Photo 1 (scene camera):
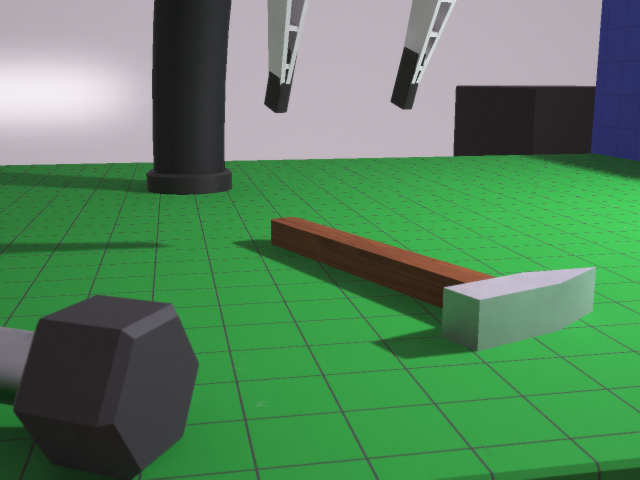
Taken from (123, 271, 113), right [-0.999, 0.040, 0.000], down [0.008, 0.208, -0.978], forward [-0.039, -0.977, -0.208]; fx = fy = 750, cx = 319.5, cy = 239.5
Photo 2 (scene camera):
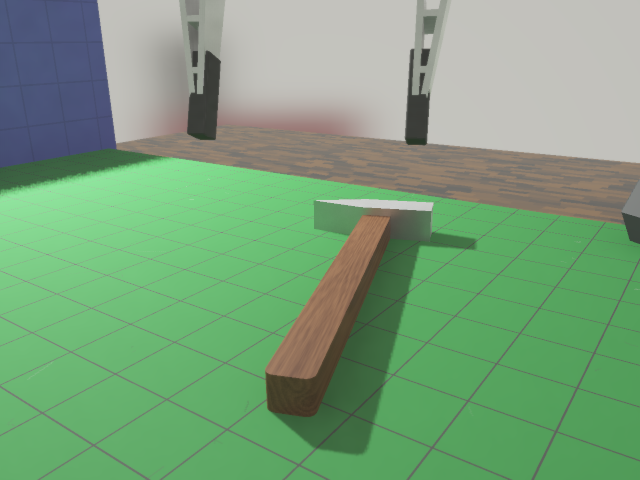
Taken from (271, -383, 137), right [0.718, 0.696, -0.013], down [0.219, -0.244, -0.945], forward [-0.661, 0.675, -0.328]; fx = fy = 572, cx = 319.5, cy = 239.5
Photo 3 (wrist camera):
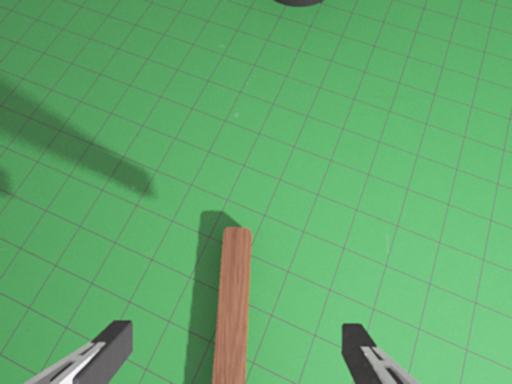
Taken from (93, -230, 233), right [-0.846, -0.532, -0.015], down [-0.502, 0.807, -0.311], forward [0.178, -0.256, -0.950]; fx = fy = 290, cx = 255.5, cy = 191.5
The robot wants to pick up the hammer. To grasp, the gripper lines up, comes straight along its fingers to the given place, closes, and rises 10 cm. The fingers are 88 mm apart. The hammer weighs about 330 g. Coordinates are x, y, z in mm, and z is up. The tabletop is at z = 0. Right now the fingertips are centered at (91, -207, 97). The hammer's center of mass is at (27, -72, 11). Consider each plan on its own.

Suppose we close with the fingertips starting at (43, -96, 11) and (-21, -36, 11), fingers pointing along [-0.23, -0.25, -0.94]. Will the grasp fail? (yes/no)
yes

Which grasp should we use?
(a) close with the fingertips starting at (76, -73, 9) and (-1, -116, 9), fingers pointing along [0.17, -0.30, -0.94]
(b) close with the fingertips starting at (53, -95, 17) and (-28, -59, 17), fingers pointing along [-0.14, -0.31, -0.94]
(a)

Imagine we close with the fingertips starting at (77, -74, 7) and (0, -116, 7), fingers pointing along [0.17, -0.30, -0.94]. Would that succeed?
Yes
